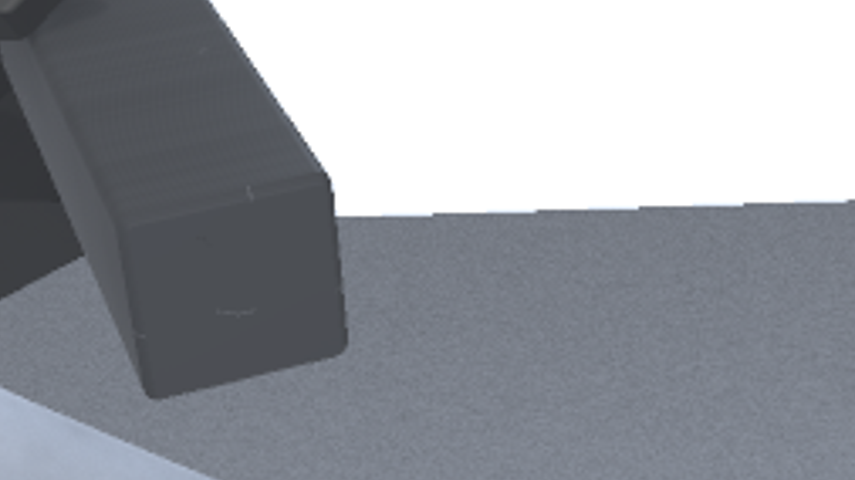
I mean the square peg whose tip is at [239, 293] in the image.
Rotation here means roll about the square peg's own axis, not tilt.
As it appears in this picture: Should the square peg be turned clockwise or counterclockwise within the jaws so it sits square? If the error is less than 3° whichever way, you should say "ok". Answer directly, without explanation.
Counterclockwise
